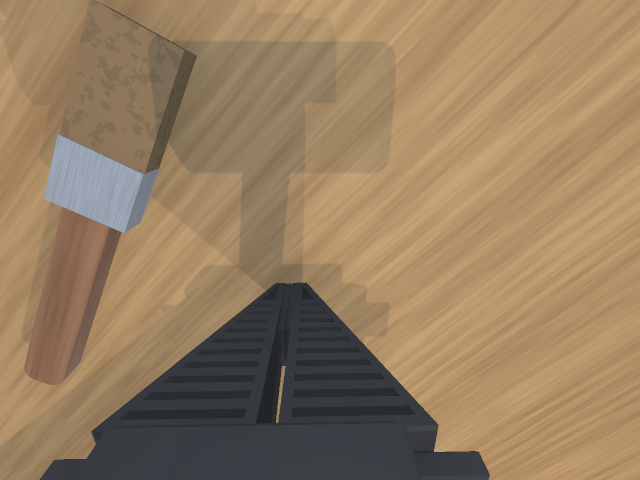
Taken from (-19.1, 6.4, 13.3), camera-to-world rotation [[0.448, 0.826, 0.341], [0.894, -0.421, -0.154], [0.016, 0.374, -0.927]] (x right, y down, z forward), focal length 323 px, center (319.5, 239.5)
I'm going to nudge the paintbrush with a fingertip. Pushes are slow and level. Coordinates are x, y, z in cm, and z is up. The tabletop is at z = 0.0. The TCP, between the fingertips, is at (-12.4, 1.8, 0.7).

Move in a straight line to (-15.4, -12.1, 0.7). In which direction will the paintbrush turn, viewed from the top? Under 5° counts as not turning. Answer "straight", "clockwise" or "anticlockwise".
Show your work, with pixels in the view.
The push goes from (291, 299) to (12, 364).
In the view, it goes mostly left.
The center of mass is at (94, 217).
The push's line passes below the center of mass.
Pushing left, below the center of mass, turns it clockwise.
Answer: clockwise
